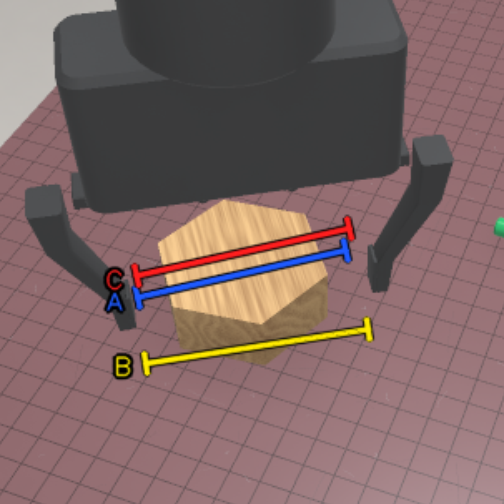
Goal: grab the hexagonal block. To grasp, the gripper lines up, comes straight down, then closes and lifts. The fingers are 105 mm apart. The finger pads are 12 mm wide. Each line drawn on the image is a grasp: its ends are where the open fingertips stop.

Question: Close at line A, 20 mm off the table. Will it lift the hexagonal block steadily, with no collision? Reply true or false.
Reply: true
